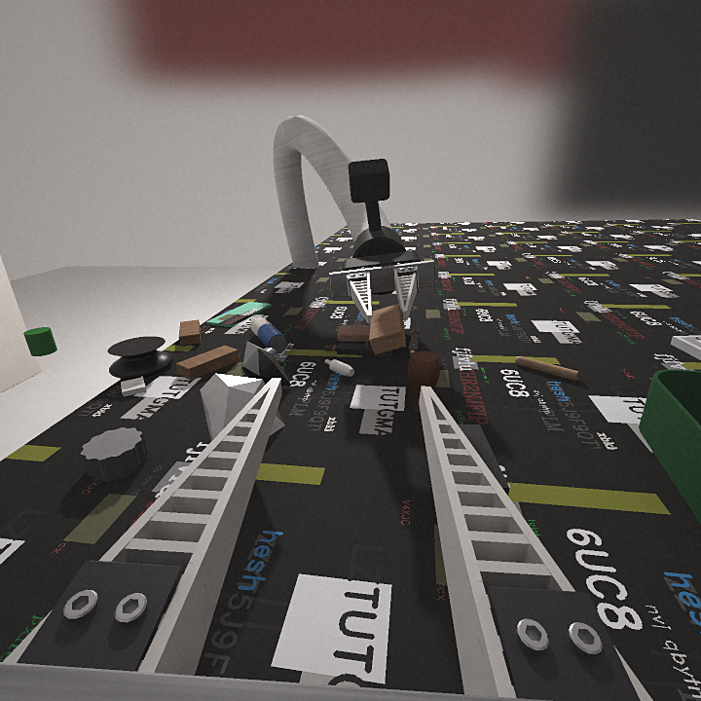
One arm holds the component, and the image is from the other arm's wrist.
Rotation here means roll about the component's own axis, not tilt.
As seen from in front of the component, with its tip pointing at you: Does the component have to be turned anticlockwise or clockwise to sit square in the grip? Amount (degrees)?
clockwise, 12.0°
